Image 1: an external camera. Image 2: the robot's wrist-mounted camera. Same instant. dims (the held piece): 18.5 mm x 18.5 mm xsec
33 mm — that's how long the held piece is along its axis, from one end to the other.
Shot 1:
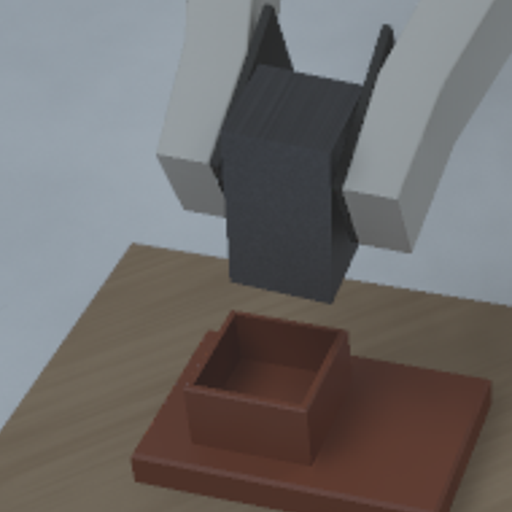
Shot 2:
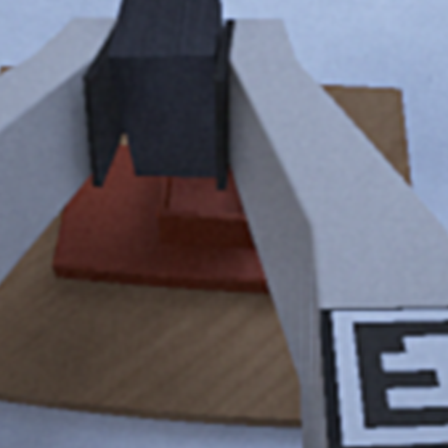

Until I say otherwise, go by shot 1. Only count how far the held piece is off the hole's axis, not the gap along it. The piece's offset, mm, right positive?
7.2 mm
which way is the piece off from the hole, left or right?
right
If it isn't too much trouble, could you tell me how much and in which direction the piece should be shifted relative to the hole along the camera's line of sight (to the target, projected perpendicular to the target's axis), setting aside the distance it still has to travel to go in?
2.9 mm toward the camera
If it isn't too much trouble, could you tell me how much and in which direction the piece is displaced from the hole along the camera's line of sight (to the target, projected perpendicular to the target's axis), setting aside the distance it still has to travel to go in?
2.9 mm away from the camera
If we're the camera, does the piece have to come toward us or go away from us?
toward us
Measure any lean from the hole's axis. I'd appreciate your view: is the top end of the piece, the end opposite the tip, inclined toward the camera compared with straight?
Yes
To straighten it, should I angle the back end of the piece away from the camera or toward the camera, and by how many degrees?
Away from the camera, 6 degrees
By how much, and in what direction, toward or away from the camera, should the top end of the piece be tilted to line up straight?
6° away from the camera
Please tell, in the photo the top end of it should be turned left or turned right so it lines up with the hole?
left
